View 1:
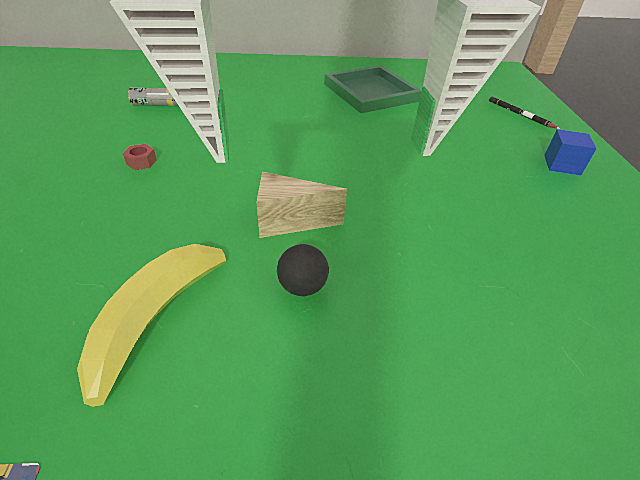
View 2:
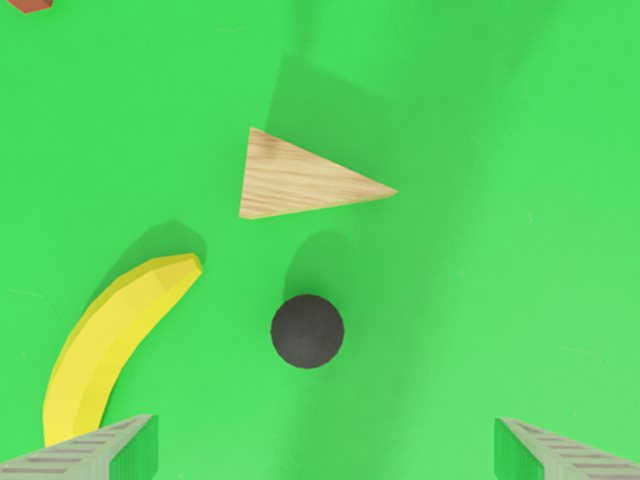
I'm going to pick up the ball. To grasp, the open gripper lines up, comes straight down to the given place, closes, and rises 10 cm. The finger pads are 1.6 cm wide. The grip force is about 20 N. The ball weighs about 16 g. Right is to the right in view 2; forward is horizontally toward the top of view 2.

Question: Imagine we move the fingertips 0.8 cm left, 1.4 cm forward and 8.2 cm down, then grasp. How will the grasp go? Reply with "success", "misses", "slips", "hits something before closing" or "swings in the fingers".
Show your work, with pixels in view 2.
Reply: Open fingertips: (201, 335) and (414, 336)
Their height above the table: 4.0 cm
Way in: clear.
Between the pads: nothing. They close 0.3 cm short of it.
Answer: misses

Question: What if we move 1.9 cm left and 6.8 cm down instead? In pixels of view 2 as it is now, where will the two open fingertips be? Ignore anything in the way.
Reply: (169, 374) and (395, 376)

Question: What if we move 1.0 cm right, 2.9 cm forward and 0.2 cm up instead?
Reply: (189, 345) and (530, 347)
